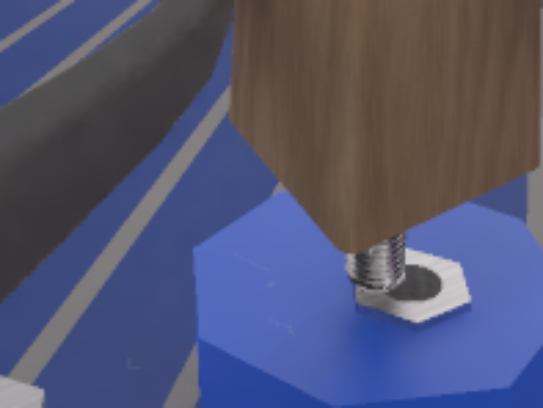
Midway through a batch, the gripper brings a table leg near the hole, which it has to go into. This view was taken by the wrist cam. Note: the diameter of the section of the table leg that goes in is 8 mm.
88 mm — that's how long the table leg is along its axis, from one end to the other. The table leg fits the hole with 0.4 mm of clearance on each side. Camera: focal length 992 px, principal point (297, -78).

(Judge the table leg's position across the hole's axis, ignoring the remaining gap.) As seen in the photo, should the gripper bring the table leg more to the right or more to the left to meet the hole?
It should bring it more to the right.

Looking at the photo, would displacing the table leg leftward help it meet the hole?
No

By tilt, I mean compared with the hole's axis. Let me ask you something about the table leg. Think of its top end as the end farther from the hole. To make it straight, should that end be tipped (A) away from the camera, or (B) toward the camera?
A

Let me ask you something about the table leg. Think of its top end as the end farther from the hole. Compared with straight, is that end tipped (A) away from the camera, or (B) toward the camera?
B

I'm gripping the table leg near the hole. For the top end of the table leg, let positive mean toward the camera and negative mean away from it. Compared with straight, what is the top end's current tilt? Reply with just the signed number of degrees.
14
